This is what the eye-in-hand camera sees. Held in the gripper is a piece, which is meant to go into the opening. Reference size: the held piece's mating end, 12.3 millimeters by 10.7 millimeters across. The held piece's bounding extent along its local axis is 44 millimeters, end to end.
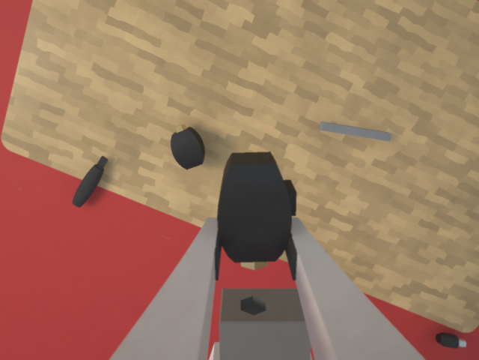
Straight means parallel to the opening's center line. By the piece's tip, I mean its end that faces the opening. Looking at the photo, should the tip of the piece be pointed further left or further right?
It should be pointed further left.
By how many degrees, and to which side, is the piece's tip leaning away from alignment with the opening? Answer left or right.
1.8 degrees, right
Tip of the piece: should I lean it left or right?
Left.
